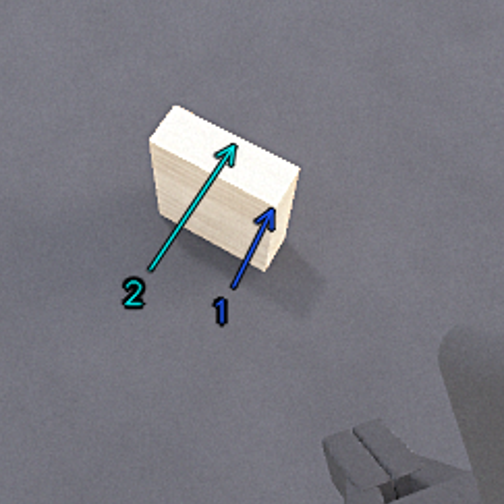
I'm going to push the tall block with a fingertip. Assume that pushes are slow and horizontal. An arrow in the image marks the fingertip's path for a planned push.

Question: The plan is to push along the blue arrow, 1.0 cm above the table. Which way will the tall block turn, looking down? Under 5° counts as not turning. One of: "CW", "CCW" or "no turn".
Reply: CCW
